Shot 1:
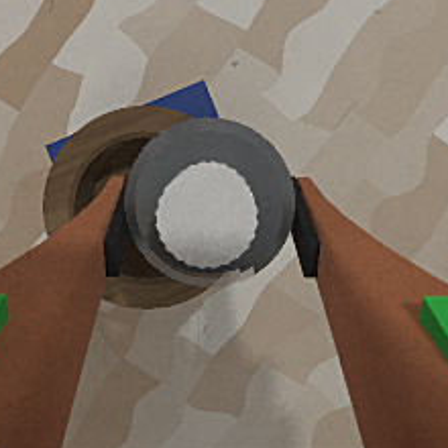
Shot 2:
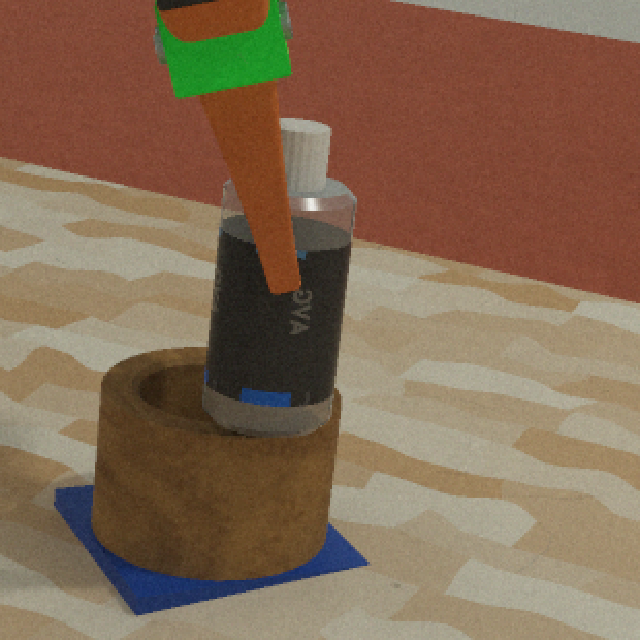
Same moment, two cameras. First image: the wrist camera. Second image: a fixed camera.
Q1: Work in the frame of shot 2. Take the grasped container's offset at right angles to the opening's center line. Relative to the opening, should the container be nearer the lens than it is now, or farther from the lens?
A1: Farther

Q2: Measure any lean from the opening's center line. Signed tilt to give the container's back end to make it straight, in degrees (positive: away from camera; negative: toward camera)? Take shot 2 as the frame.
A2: -1.7°

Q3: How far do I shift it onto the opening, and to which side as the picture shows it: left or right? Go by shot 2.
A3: 9.5 mm to the left
